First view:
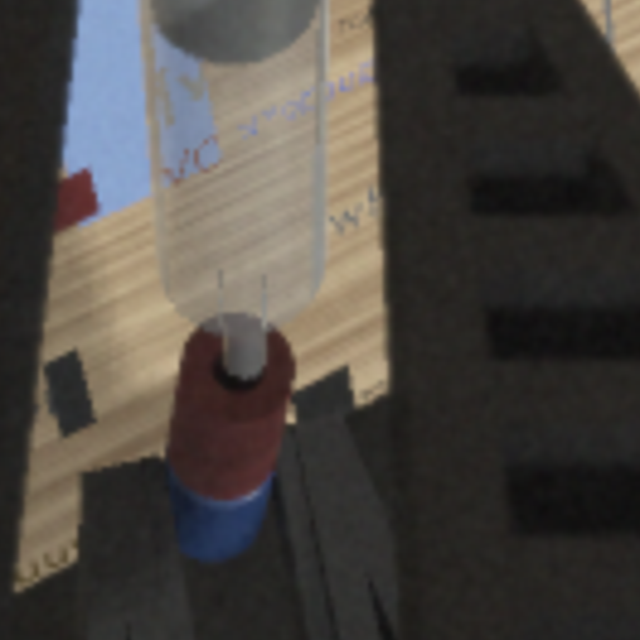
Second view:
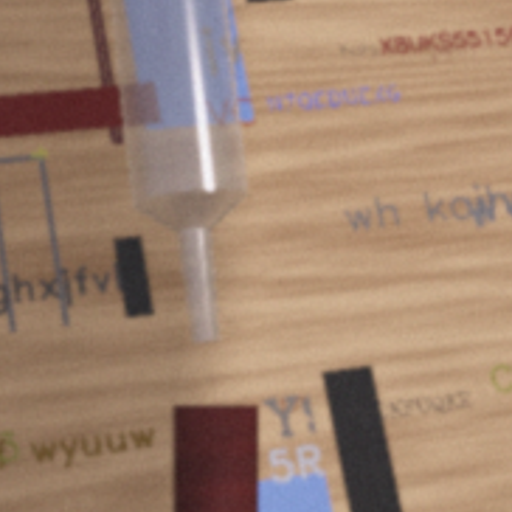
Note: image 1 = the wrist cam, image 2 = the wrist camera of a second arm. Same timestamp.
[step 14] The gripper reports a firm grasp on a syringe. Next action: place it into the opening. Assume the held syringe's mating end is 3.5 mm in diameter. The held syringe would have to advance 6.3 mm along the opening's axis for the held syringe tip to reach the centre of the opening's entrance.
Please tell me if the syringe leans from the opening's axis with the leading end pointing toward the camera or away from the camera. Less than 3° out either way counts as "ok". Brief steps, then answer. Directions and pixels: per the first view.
Leading end at (244, 360)
30 mm back along its center line: (237, 129)
If it were straight, that would be at (290, 129)
The difference has a component of 9.7 px toward the camera
At about 13.43 px/mm, that's 9.7 / 13.43 = 0.7 mm
Its tail end leans asin(0.7 / 30) = 1° that way, so its leading end points away from the camera
So: ok
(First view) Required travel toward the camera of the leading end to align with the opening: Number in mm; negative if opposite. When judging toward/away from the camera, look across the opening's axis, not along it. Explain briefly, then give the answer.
The first view: leading end at (244, 360), opening at (238, 366)
The second view: leading end at (206, 342), opening at (215, 405)
Let g be the gap along the axis, d the offset away from the first view's camera, and s the offset to the right in the first view
s ≈ 0.4 mm
In the first view it looks 0.5 mm out along the axis: 0.47 g + 0.88 d = 0.5
In the second view it looks 6.3 mm out along the axis: 1.0 g + 0.01 d = 6.3
Solving: g = 6.3 mm, d = -2.8 mm
So: -2.8
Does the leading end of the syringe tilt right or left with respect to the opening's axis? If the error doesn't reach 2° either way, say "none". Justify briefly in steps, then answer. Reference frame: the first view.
Leading end at (244, 360)
30 mm back along its center line: (237, 129)
If it were straight, that would be at (290, 129)
The difference has a component of 52.1 px left
At about 15.42 px/mm, that's 52.1 / 15.42 = 3.4 mm
Its tail end leans asin(3.4 / 30) = 7° that way, so its leading end points right
So: Right
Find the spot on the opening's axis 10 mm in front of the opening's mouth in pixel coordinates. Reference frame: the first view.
(251, 297)
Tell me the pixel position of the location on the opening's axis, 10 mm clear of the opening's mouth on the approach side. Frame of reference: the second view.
(215, 307)
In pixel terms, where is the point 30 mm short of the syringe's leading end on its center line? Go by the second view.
(173, 48)
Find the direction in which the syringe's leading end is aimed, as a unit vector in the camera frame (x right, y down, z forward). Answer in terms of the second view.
[0.11, 0.99, -0.07]
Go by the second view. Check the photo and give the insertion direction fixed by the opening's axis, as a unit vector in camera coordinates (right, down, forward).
[0.00, 1.00, -0.04]
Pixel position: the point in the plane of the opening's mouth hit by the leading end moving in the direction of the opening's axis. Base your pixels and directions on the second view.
(206, 405)
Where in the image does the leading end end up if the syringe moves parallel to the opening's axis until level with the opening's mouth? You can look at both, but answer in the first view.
(236, 403)
